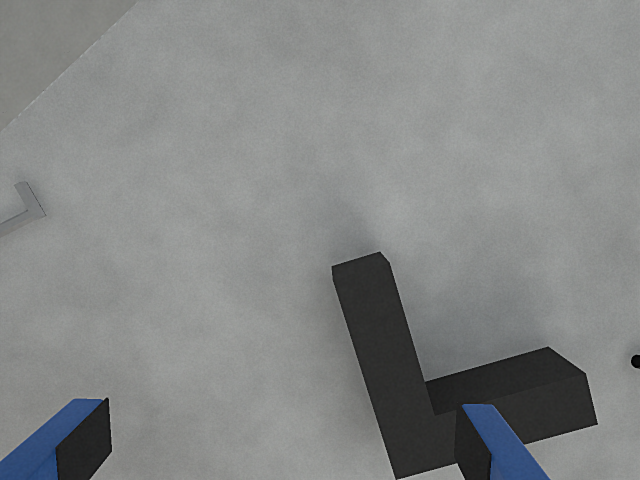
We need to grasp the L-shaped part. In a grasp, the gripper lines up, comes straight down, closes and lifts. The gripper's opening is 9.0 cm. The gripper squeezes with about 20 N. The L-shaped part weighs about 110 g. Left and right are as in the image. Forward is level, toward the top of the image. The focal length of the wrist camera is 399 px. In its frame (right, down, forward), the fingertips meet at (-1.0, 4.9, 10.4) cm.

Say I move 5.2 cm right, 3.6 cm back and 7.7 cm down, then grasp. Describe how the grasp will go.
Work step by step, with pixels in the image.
Open fingertips: (316, 398) and (510, 401)
Their height above the table: 1.8 cm
Way in: a finger hits the L-shaped part at (523, 397).
Answer: A finger hits the L-shaped part on the way in.
